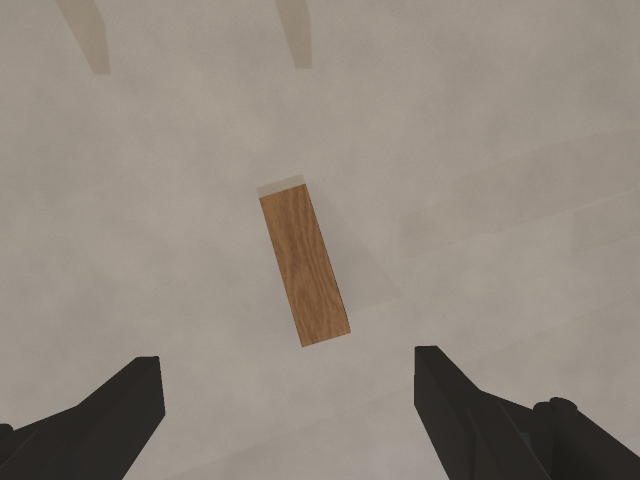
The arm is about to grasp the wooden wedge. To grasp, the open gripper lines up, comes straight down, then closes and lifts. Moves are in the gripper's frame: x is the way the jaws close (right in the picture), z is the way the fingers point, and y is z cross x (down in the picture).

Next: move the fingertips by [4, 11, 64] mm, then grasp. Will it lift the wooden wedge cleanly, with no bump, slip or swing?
Yes.

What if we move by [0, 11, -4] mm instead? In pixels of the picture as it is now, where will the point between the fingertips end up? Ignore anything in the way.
[289, 423]

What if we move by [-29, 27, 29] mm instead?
[226, 405]

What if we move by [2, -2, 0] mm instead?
[294, 374]

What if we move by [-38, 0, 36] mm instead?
[205, 334]
